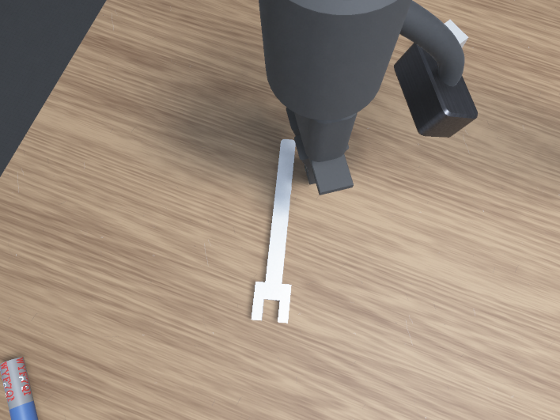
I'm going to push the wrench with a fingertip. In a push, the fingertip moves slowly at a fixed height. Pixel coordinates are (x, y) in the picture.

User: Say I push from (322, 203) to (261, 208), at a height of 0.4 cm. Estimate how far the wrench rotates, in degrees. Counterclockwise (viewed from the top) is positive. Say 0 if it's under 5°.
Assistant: 21

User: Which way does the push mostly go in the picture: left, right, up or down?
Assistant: left
